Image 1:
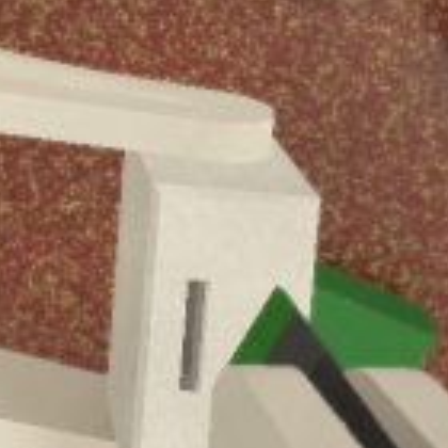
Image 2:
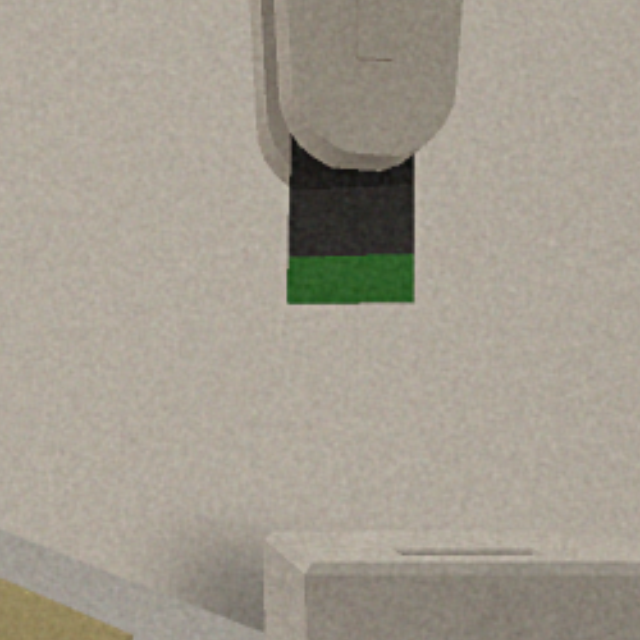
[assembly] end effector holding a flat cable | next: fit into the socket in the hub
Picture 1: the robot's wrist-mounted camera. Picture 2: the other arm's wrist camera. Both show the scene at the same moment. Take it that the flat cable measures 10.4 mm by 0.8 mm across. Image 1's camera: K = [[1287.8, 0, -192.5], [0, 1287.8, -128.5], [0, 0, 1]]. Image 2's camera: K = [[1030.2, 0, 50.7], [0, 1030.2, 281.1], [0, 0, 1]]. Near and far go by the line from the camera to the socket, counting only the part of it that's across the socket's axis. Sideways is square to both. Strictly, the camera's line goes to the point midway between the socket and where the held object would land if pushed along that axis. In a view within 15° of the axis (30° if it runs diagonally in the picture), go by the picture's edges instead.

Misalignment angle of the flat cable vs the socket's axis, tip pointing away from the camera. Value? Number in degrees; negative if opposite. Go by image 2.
-8
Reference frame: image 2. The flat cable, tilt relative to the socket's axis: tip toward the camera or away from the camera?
Toward
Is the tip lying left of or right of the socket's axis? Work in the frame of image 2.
Left
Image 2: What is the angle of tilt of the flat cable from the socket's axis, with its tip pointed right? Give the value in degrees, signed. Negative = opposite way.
-1
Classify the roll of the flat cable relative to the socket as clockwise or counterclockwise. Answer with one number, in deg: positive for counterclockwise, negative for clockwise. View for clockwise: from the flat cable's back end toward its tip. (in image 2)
-25
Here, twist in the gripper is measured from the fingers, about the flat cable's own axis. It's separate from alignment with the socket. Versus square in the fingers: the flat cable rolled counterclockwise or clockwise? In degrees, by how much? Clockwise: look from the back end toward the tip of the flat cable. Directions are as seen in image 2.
Clockwise, 26°
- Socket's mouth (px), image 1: (192, 337)
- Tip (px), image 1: (247, 340)
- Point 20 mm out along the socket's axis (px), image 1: (234, 447)
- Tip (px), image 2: (349, 303)
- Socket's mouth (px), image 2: (468, 552)
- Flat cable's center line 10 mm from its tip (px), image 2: (350, 189)
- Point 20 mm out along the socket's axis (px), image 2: (461, 310)
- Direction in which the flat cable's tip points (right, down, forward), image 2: [-0.07, 0.98, -0.19]
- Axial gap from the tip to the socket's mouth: 20.6 mm
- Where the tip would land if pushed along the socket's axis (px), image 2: (354, 551)
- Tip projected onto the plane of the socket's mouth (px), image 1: (202, 244)
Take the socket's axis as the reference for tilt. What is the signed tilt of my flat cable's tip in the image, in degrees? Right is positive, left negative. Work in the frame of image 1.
-5°
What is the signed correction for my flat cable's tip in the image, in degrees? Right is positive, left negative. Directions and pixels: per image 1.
5°
